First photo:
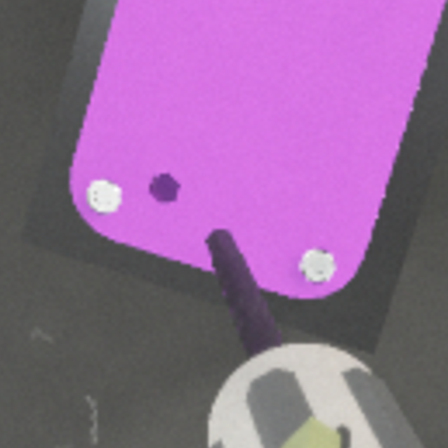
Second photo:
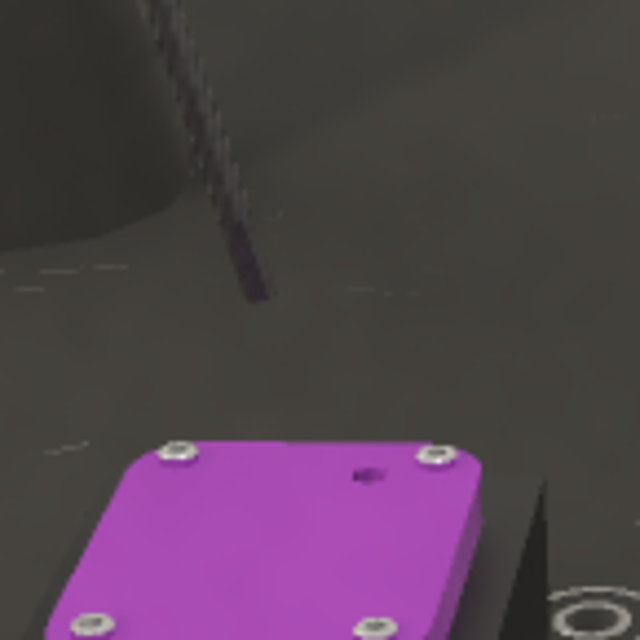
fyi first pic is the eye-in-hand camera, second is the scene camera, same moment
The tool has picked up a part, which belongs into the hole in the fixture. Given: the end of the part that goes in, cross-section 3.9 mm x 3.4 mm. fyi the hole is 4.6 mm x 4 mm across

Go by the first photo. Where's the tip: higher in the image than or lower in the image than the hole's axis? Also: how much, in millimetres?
lower, 4.3 mm

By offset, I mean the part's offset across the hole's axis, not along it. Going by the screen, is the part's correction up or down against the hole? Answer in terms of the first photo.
The correction is up on the screen.

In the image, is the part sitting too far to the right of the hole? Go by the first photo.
Yes

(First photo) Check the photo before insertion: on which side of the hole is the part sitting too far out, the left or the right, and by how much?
The right, 10.9 mm

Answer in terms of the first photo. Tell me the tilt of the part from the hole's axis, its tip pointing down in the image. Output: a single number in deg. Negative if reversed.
-6.3

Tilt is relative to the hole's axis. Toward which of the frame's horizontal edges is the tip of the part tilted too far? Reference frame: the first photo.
Toward the top edge

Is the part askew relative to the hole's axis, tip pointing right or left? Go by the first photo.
left

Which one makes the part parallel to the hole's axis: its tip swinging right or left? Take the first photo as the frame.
right

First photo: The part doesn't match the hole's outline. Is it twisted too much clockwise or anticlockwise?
clockwise

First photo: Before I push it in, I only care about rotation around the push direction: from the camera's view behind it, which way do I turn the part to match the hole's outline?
Counterclockwise
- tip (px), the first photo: (220, 242)
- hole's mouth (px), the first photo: (164, 188)
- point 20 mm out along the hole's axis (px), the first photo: (134, 205)
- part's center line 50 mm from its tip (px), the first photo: (274, 370)
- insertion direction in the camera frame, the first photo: [0.04, -0.18, 0.98]
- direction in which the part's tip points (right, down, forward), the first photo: [-0.21, -0.28, 0.94]
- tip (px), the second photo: (262, 297)
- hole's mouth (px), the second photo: (369, 475)
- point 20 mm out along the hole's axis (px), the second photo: (362, 314)
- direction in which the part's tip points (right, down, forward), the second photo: [0.28, 0.94, 0.19]
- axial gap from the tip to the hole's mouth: 21.7 mm
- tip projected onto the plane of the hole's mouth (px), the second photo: (271, 471)
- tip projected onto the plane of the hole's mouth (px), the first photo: (244, 220)

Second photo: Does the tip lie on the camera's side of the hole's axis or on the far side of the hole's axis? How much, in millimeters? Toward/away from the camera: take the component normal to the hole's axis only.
far side, 3.0 mm

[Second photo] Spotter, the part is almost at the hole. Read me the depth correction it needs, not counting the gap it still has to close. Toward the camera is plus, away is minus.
+3.0 mm
